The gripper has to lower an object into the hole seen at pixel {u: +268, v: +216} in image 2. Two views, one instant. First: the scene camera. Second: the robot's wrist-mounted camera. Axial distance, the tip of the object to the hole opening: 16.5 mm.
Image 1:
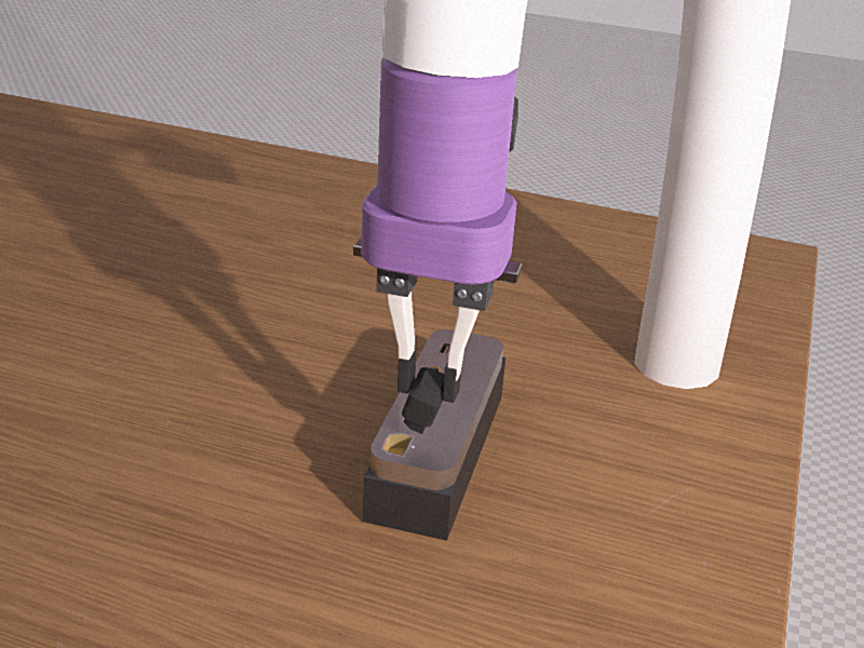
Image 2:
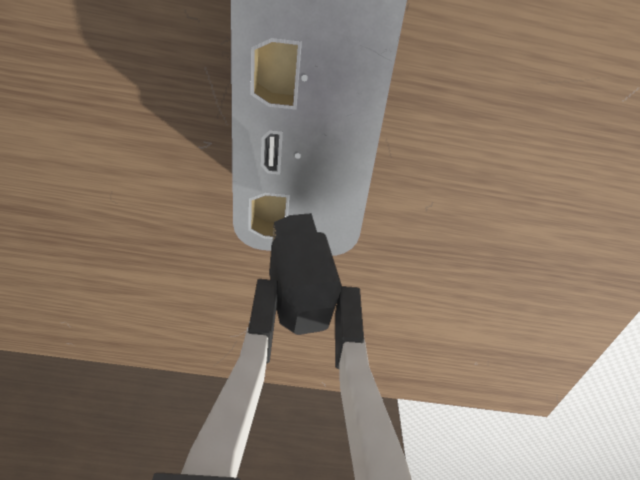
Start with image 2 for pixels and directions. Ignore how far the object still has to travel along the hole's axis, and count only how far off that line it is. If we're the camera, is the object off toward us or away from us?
toward us
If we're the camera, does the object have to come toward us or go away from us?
away from us
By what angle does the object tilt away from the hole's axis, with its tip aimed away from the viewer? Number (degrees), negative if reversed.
-13
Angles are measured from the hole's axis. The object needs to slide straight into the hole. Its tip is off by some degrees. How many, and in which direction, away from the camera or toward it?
13 degrees, toward the camera.
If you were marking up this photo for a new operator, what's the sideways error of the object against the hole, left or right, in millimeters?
Right, 9 mm
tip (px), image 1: (416, 418)
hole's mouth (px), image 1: (397, 443)
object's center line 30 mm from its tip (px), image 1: (430, 386)
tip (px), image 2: (290, 232)
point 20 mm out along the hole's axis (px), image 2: (262, 248)
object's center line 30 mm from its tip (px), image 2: (309, 305)
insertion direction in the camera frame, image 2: [0.01, -0.61, 0.80]
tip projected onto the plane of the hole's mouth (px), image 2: (293, 206)
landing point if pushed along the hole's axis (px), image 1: (415, 441)
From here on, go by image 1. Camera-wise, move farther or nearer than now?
Nearer
